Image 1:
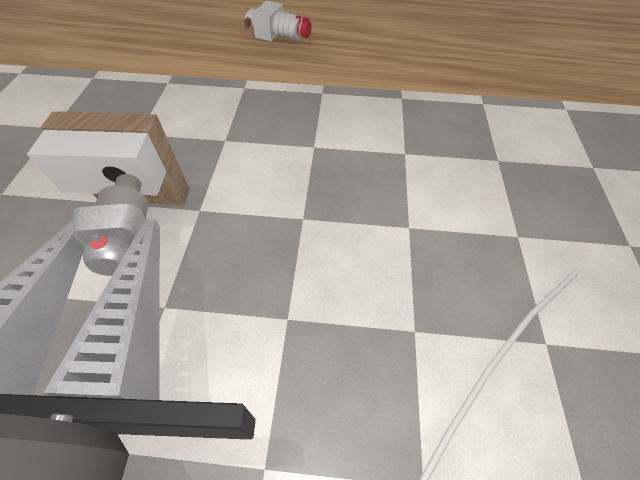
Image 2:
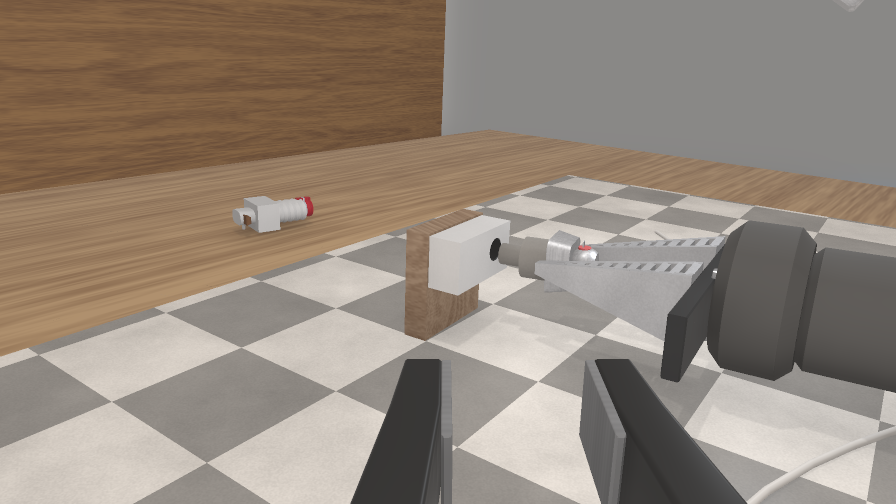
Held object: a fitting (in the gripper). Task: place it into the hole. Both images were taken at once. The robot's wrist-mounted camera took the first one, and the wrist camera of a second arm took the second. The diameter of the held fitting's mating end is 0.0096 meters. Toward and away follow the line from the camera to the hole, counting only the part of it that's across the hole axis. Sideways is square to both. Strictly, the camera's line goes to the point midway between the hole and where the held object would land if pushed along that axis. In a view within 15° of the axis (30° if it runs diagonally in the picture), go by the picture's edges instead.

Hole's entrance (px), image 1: [115, 175]
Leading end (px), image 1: [129, 181]
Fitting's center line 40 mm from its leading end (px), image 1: [107, 261]
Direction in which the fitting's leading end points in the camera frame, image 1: [-0.11, -0.82, 0.57]
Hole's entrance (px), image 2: [495, 249]
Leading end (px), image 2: [501, 253]
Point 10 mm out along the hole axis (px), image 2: [515, 253]
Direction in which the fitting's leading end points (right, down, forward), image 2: [-0.91, -0.14, 0.38]
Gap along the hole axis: 0.8 mm
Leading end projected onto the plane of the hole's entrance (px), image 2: [499, 252]
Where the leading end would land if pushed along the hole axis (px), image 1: [129, 180]

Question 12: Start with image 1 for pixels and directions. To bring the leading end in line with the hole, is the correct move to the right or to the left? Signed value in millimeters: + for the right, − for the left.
-5.4

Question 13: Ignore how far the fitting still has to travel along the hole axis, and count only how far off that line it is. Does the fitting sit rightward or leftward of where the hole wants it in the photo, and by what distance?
Rightward, 5.4 mm

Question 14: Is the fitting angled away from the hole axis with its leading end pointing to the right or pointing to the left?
Left

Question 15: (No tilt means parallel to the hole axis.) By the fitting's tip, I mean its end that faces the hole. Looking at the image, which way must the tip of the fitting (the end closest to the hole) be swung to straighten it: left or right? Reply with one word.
right

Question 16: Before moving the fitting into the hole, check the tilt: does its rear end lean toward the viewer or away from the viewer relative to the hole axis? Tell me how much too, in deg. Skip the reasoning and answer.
Toward, 6°

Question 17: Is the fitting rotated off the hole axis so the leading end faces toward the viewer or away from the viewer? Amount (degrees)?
Away, 6°

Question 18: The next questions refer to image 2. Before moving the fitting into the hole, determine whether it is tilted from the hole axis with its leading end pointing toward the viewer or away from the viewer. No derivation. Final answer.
Toward
